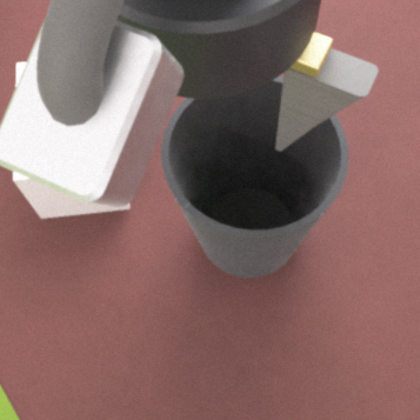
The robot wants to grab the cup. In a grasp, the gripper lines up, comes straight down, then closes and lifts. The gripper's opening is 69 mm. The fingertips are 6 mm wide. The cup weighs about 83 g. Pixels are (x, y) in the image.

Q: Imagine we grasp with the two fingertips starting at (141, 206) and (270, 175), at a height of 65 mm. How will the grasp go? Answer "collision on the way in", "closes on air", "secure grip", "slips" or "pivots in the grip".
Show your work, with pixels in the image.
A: Way in: clear.
The fingers overlap it by 38 mm from their tips.
Width at the pads: 3 mm
Once gripped, the pads press on it head-on.
Weight: about 83 g
Center of mass: (251, 197), 40 mm horizontally from the middle of where it's gripped
The pads can hold that.
Answer: secure grip
